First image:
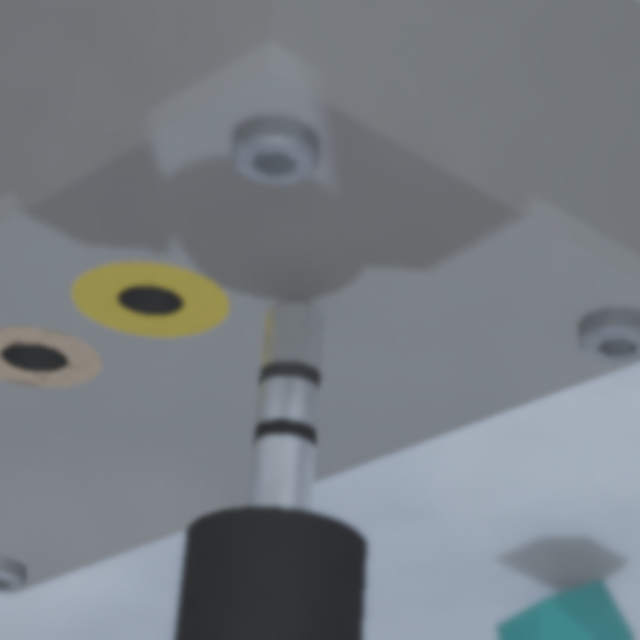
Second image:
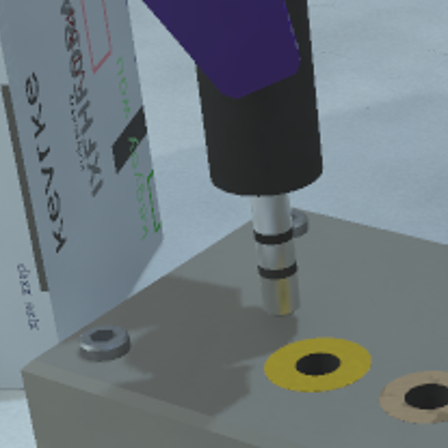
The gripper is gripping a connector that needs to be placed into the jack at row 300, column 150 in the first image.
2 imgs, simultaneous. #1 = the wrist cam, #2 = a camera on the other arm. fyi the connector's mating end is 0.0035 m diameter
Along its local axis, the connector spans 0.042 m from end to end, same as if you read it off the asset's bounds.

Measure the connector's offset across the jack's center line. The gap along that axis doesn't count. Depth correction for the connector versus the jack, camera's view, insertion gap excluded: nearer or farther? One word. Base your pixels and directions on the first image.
farther
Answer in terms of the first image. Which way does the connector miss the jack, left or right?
right
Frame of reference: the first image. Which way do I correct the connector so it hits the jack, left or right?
left
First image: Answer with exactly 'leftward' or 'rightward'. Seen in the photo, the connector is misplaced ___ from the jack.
rightward
